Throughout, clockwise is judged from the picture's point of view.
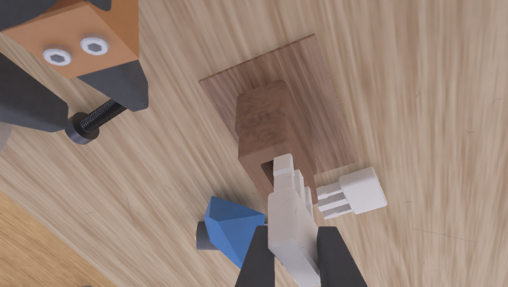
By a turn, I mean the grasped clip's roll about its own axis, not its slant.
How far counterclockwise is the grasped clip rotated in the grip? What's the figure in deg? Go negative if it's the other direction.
+23.7
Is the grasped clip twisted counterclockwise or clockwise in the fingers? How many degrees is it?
23.7 degrees counterclockwise
